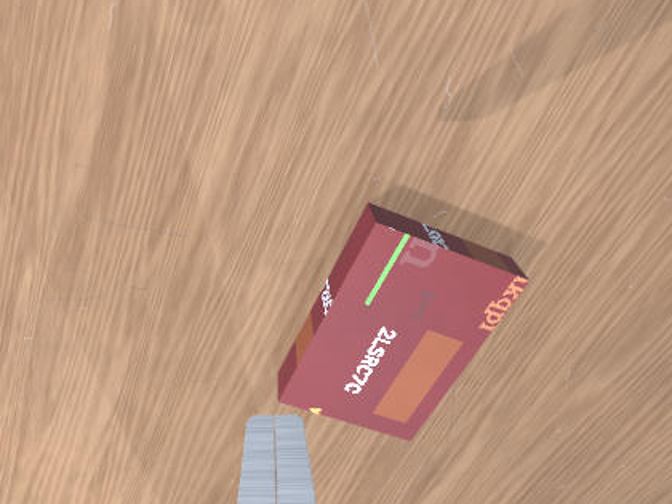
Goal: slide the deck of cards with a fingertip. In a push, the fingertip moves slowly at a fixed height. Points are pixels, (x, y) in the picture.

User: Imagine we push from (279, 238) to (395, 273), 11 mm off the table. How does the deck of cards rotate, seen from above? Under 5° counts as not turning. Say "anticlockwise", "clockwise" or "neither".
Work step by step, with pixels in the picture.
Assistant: In the picture, it goes mostly right.
The center of mass is at (391, 331).
The push's line passes above the center of mass.
Pushing right, above the center of mass, turns it clockwise.
Answer: clockwise
